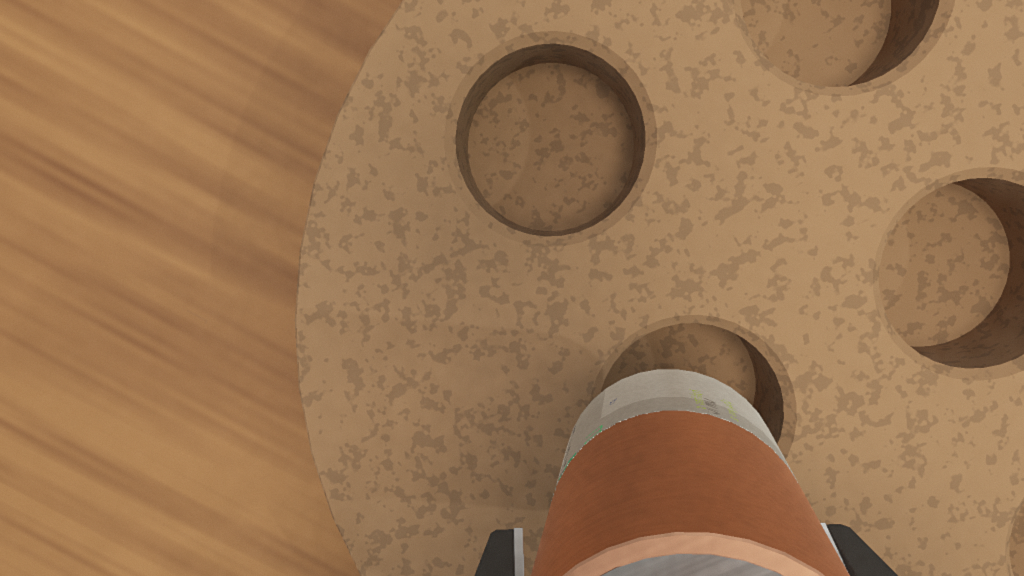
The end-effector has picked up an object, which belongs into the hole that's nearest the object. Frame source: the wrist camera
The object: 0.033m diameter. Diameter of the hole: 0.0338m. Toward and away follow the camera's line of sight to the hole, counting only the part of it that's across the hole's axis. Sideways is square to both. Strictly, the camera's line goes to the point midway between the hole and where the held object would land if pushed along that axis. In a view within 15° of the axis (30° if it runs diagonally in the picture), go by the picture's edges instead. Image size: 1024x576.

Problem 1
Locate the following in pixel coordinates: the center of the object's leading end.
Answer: [669, 471]
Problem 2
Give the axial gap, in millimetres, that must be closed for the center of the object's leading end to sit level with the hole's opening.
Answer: 19.6 mm
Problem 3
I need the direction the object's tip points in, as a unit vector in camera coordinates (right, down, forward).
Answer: [0.16, -0.12, 0.98]
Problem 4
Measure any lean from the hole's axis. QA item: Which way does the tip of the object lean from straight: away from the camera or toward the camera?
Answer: The tip leans 3° away from the camera.
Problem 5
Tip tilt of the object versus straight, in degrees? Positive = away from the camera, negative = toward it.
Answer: +3°
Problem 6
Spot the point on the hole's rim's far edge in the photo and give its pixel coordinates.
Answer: [732, 496]
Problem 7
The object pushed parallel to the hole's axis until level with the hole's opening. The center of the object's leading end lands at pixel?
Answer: [654, 434]
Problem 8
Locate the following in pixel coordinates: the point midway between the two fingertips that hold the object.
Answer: [667, 537]
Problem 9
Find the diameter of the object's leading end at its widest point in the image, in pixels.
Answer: 214 px
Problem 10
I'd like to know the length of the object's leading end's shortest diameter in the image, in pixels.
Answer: 200 px
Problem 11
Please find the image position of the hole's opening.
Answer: [691, 416]
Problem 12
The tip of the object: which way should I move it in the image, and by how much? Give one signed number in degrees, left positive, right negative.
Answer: 5°
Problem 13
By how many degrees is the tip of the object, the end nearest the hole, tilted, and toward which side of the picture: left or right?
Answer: 5° to the right
